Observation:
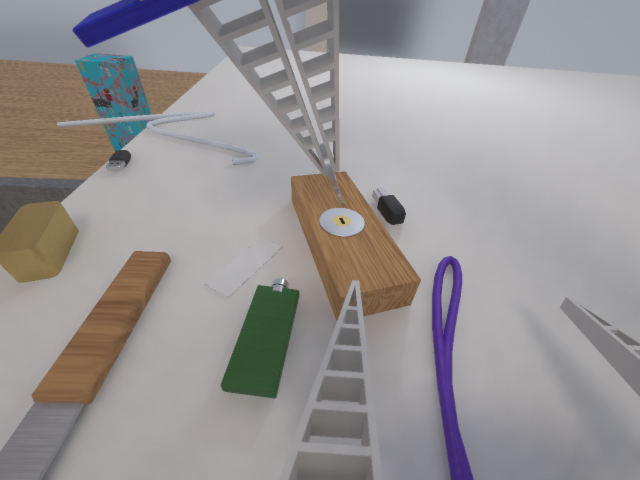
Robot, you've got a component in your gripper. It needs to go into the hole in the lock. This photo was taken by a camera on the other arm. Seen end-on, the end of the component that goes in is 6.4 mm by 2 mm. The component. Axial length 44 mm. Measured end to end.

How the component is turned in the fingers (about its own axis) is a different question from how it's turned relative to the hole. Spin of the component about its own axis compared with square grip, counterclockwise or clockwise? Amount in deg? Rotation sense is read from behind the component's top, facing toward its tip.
Hard to tell from this view: somewhere between 13.0° clockwise and 28.0° counterclockwise. I'd look again from closer, or from another side.
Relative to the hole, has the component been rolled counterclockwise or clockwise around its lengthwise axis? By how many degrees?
Can't tell exactly from this view: somewhere between 32.0° clockwise and 9.0° counterclockwise. A closer look or another angle would help.
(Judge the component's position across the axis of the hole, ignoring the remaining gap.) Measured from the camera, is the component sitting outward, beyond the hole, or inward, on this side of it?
Outward
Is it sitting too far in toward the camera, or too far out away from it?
Too far out away from it
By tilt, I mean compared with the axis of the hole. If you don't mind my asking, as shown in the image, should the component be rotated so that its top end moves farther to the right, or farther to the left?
Its top end should move 18.0° farther to the right.
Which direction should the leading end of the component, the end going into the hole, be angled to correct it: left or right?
left
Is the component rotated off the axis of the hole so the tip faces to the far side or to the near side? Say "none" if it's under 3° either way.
Far side
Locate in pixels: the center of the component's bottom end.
[341, 202]
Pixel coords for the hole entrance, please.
[342, 220]
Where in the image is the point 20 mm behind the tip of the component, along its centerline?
[334, 180]
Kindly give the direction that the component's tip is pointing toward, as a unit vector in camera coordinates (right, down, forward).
[0.26, 0.57, 0.78]
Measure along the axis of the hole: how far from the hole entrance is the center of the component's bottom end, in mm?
11.6 mm
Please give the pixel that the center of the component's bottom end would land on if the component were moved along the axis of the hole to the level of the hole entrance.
[340, 215]
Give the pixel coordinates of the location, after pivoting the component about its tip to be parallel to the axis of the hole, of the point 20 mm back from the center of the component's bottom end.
[344, 175]
